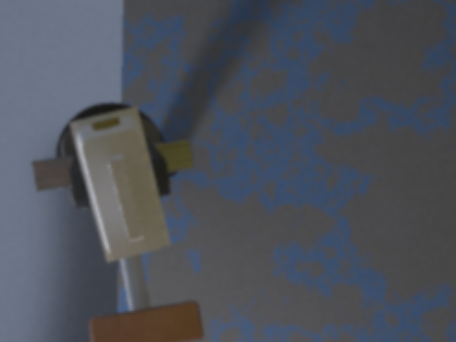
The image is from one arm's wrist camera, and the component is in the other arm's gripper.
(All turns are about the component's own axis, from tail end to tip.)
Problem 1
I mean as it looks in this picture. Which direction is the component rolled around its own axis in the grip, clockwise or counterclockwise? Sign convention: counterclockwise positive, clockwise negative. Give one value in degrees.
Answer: 6
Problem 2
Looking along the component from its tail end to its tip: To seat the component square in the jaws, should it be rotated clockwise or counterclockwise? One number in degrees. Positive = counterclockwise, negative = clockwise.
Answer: 6
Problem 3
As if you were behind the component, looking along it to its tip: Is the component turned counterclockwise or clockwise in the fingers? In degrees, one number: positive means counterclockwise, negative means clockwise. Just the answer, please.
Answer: -6
